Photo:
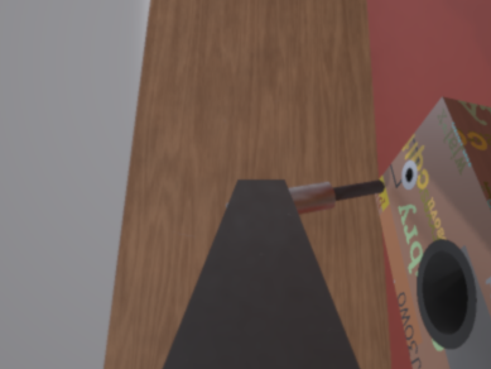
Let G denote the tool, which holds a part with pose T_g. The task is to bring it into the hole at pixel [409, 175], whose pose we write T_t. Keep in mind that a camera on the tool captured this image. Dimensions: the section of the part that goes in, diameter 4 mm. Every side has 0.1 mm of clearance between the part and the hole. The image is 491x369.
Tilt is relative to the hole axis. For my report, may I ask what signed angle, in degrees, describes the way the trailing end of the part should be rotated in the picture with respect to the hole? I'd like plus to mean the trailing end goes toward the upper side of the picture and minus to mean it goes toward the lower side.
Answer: +17°
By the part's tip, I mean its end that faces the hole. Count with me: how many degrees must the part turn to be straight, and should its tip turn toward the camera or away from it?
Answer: 5 degrees, toward the camera.
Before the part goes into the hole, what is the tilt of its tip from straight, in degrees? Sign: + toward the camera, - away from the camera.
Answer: -5°
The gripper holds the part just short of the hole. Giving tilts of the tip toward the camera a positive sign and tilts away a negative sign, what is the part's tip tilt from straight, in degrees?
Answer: -5°
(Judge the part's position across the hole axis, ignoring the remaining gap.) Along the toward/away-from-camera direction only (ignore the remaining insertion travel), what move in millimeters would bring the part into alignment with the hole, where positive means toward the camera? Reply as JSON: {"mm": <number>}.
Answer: {"mm": 12.4}
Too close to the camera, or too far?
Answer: Too far.
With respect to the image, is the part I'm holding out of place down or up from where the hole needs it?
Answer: down
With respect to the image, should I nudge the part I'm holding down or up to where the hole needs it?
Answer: up
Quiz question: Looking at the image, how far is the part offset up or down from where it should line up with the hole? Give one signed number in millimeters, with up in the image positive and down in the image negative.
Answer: -4.5 mm
